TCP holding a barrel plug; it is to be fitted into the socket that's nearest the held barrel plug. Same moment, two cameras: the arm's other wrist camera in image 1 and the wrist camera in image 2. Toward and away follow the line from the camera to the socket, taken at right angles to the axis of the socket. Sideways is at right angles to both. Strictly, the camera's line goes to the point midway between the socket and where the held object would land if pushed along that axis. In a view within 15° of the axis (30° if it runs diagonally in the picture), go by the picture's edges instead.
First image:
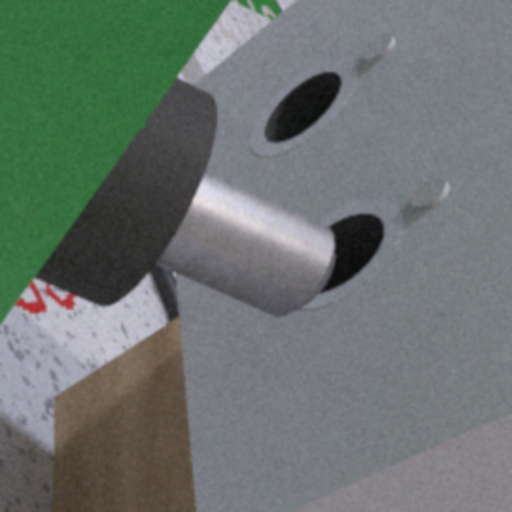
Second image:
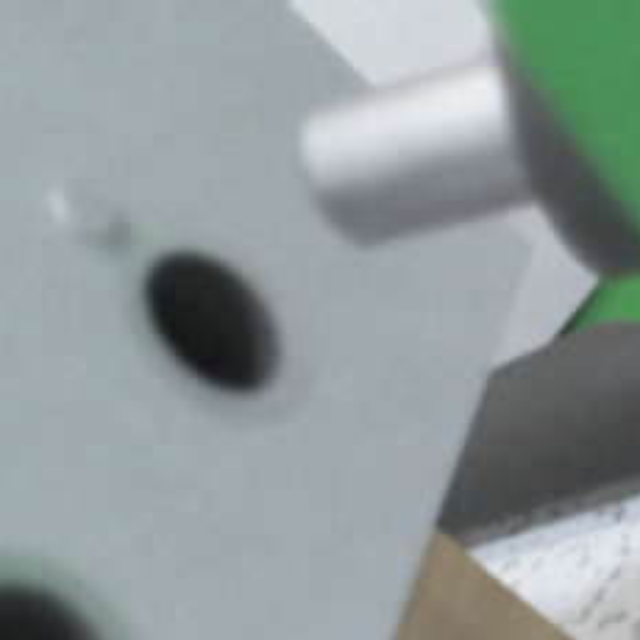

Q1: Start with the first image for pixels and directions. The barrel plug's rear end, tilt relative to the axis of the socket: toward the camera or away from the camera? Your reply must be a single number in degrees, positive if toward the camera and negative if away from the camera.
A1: -6
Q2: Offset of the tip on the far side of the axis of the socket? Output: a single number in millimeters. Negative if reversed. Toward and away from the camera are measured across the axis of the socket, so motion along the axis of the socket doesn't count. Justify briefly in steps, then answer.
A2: The first image: tip at [310, 277], socket at [337, 254]
The second image: tip at [332, 180], socket at [214, 323]
Let g be the gap along the axis, d the offset away from the first image's camera, and s the offset to the right in the first image
s ≈ -1.9 mm
In the first image it looks 0.0 mm out along the axis: 0.8 g + 0.59 d + 0.01 s = 0.0
In the second image it looks 7.1 mm out along the axis: 0.72 g - 0.6 d - 0.35 s = 7.1
Solving: g = 4.2 mm, d = -5.7 mm
=> -5.7
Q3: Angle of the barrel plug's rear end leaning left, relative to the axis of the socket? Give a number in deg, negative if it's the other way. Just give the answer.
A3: 18
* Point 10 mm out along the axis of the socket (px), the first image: [246, 152]
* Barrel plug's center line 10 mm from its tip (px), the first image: [163, 209]
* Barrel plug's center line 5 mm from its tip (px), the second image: [441, 150]
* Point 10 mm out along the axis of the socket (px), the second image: [376, 191]
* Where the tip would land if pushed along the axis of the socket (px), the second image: [269, 232]
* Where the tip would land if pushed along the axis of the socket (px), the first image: [348, 318]
